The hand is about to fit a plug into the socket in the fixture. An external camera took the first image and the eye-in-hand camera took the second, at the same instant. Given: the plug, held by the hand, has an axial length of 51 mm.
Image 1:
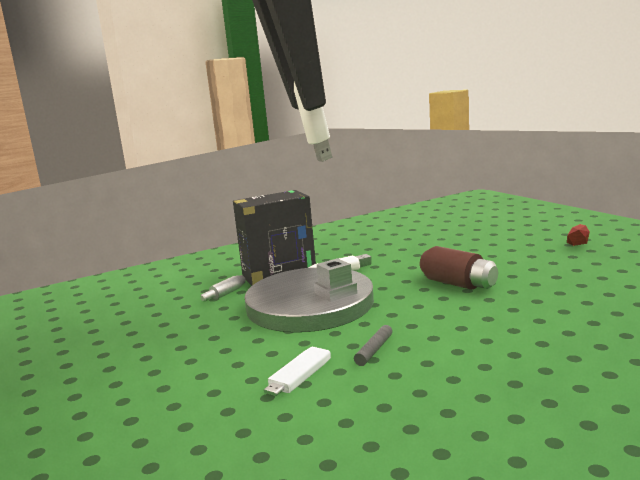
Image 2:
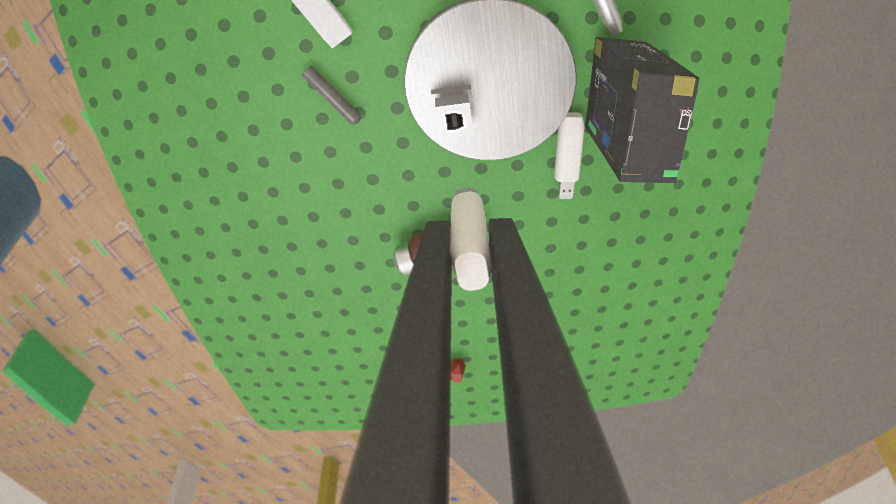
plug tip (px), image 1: (324, 159)
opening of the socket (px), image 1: (333, 264)
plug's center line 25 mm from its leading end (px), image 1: (313, 119)
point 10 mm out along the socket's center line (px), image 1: (332, 249)
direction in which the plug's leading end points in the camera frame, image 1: [0.24, 0.90, 0.37]
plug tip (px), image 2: (467, 198)
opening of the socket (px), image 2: (454, 121)
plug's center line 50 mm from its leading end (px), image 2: (471, 269)
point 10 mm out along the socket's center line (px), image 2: (455, 129)
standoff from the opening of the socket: 67.7 mm
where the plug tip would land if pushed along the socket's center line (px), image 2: (459, 122)
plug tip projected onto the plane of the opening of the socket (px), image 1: (332, 262)

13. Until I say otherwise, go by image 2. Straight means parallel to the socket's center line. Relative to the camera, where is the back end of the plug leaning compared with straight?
Toward the camera

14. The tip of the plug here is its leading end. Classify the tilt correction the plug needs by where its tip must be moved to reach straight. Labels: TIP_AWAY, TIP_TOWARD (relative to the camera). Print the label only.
TIP_TOWARD

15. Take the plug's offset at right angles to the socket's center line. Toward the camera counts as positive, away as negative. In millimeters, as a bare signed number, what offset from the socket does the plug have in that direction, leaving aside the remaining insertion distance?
-0.9

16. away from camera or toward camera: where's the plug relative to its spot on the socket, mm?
away from camera, 0.9 mm

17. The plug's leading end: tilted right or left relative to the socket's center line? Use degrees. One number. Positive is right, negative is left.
1

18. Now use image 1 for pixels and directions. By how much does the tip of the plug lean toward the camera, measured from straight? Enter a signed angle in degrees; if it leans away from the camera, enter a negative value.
-6°

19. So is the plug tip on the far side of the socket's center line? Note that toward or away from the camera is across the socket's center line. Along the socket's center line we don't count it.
yes

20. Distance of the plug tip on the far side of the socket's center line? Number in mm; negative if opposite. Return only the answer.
2.4
